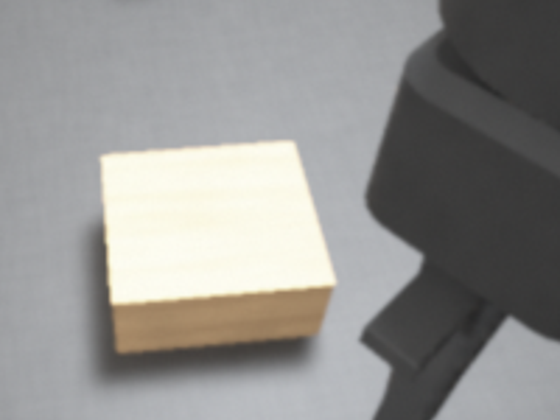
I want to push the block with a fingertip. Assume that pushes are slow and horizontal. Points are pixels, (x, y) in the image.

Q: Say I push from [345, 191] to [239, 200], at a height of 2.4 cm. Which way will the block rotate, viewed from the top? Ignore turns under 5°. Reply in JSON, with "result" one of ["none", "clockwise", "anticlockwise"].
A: {"result": "anticlockwise"}
